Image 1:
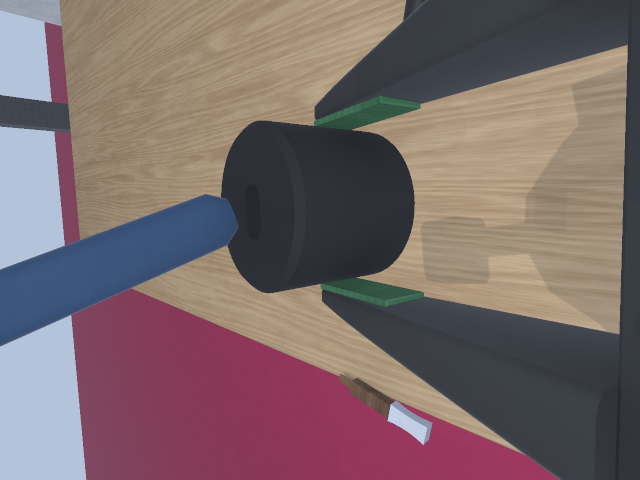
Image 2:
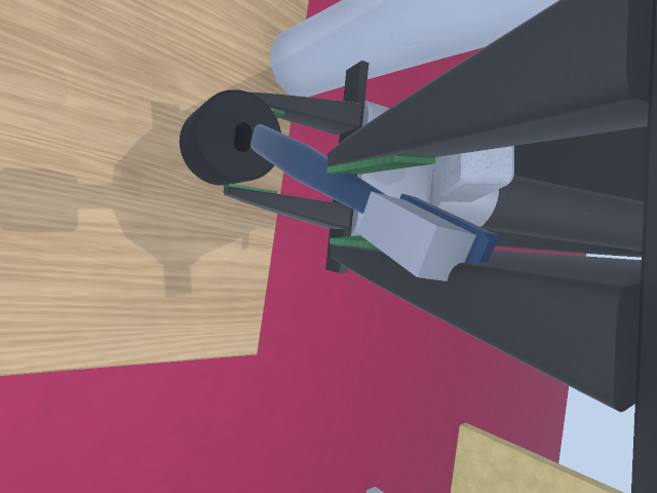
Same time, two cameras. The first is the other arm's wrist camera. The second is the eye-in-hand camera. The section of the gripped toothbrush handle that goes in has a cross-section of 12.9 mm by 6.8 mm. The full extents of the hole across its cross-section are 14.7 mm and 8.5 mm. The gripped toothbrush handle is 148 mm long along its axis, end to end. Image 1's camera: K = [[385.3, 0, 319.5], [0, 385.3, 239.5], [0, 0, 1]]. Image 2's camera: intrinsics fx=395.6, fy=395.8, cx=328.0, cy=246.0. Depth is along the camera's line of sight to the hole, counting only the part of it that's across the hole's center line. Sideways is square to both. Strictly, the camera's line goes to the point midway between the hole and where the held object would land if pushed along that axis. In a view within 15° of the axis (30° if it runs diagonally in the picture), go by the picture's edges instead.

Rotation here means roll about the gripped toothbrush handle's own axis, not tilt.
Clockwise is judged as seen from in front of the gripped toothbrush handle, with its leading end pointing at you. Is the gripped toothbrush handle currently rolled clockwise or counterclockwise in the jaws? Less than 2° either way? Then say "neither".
Counterclockwise

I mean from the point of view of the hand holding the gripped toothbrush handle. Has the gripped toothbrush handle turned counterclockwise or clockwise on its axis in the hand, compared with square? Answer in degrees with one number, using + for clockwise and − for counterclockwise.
14
